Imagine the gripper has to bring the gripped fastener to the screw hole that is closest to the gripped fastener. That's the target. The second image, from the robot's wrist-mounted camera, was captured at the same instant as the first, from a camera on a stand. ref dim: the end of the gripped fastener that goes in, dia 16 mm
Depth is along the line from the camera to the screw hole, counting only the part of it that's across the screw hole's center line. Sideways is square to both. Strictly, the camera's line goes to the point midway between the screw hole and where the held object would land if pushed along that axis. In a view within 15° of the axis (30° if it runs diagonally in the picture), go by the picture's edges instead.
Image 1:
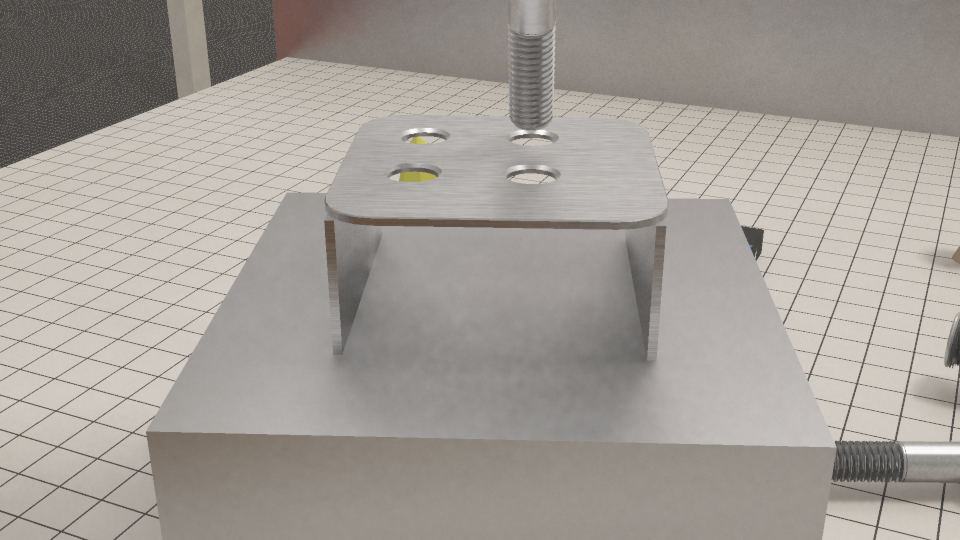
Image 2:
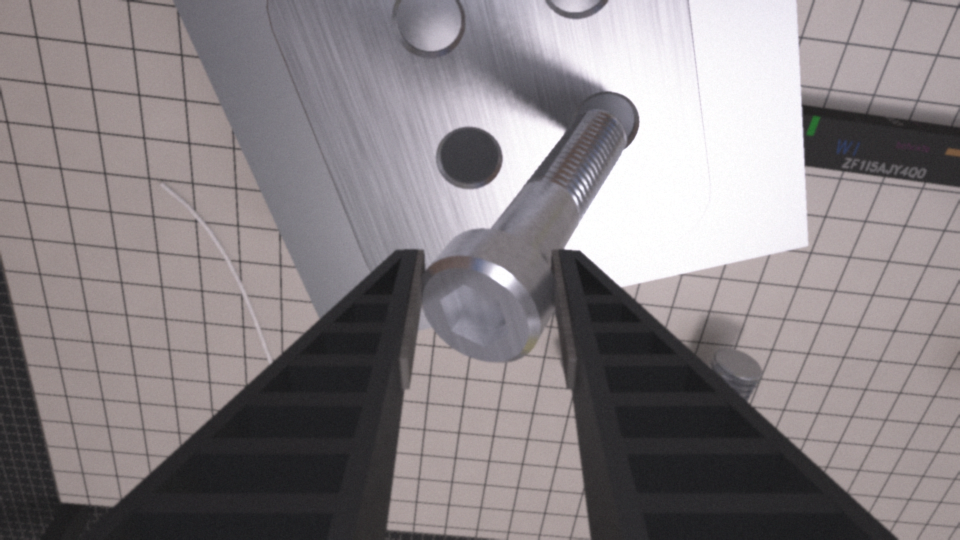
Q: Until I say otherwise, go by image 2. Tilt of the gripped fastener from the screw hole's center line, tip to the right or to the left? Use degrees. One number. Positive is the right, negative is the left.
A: 24

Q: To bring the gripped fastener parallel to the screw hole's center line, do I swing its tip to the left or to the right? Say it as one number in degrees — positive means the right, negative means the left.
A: -24

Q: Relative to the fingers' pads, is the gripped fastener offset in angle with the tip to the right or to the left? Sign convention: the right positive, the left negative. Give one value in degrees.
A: 23
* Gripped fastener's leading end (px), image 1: [531, 117]
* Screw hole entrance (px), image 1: [532, 137]
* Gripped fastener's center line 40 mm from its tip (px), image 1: [531, 24]
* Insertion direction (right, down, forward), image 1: [0.00, 0.91, 0.42]
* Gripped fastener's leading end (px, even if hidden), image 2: [599, 136]
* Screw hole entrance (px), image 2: [605, 125]
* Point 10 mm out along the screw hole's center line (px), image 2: [610, 137]
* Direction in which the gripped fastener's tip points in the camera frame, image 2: [0.40, -0.54, 0.74]
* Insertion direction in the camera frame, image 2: [0.00, -0.50, 0.86]
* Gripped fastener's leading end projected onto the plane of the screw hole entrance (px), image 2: [595, 125]
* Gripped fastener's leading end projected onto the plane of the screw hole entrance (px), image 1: [530, 139]

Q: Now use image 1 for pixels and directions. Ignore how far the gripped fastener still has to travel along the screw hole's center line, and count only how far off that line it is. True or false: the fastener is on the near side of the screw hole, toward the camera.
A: True

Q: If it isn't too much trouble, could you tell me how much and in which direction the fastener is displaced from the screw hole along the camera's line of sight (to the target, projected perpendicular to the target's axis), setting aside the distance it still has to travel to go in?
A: 3 mm toward the camera
